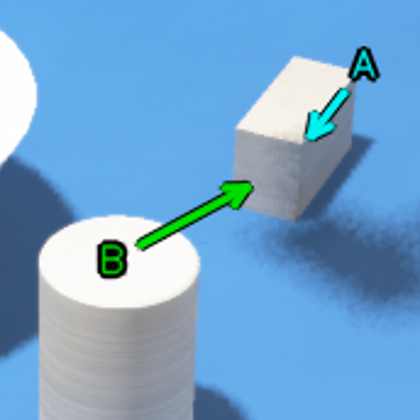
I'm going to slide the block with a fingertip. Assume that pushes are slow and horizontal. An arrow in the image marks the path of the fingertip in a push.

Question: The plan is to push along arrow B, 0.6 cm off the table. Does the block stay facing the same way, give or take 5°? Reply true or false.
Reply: true
